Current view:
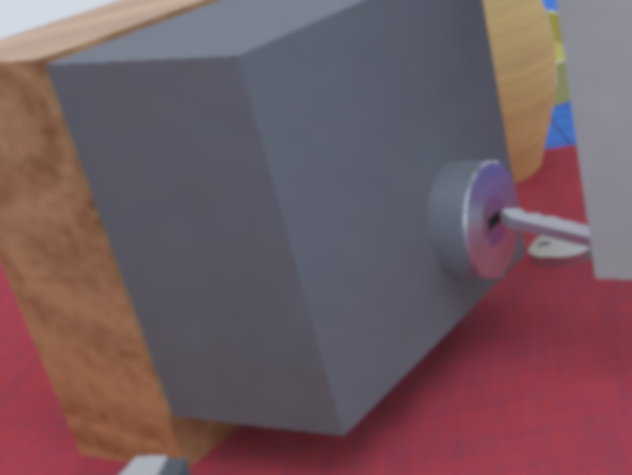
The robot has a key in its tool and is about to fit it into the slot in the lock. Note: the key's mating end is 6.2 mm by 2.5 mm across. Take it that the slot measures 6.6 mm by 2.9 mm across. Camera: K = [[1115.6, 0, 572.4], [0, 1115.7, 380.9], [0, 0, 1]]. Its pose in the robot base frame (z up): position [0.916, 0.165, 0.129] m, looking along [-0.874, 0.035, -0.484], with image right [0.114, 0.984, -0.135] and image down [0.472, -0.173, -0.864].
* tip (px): [503, 214]
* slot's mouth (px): [494, 220]
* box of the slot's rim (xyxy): [486, 209, 501, 231]
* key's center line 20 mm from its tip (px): [583, 234]
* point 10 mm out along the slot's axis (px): [532, 221]
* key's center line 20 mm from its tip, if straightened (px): [581, 216]
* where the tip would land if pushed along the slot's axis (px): [493, 214]
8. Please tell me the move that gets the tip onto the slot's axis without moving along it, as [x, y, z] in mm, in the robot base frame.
[0.1, -0.1, -1.5]
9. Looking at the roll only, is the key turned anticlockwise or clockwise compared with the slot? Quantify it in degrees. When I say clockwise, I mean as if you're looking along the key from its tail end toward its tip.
Can't tell exactly from this view: probably between 22° clockwise and 12° anticlockwise. I'd look again from closer, or from another side.
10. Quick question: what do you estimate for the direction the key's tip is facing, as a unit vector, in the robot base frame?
[-0.40, -0.88, 0.26]
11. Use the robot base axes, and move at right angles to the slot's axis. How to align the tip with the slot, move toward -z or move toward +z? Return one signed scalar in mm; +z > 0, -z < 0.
-1.5
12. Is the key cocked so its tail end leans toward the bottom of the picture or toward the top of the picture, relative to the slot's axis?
down
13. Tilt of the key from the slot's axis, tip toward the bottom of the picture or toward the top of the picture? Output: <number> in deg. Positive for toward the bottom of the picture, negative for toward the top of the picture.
-12
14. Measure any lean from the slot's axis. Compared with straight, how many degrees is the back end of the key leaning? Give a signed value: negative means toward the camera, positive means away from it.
+10°
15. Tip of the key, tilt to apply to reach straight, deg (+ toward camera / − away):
-10°
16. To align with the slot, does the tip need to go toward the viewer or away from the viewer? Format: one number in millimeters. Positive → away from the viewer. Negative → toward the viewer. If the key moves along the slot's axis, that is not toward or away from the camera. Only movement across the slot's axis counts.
0.5
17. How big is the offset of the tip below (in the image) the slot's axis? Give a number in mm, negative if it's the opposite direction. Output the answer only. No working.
-1.4
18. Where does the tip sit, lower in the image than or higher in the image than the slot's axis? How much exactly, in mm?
higher, 1.4 mm
